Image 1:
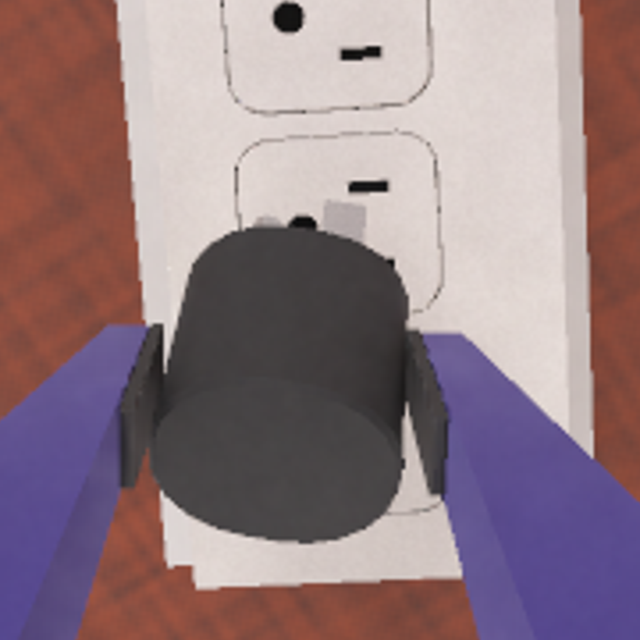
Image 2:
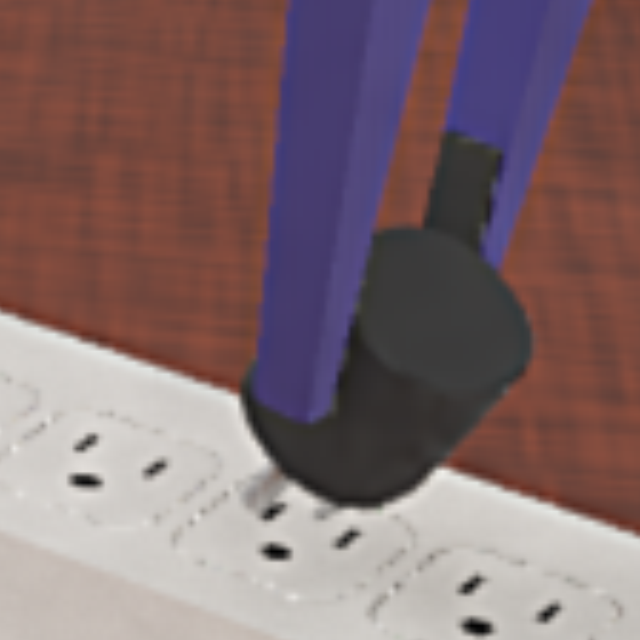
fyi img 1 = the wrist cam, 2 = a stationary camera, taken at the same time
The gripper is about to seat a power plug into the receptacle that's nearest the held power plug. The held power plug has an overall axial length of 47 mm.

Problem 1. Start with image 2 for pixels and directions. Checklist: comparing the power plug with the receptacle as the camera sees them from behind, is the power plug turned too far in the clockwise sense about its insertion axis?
Yes

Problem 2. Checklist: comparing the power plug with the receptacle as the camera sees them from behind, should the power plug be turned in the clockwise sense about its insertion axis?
No

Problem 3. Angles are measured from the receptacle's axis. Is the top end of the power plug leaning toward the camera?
Yes

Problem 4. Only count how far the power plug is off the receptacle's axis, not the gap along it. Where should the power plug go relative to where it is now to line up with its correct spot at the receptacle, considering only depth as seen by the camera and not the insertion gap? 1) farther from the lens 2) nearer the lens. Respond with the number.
1

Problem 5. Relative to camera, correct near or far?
Far

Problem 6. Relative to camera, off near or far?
Near

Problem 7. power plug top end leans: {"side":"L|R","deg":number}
{"side":"R","deg":22.9}

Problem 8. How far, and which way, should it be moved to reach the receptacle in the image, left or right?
3 mm right
